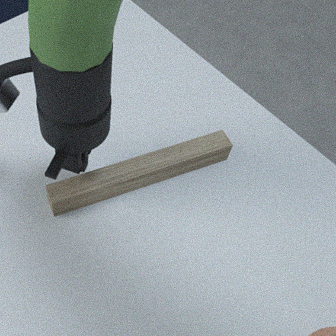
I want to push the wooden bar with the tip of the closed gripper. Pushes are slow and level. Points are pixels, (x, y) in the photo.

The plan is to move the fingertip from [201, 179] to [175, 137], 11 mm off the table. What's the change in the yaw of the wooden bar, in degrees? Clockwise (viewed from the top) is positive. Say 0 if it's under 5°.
-28
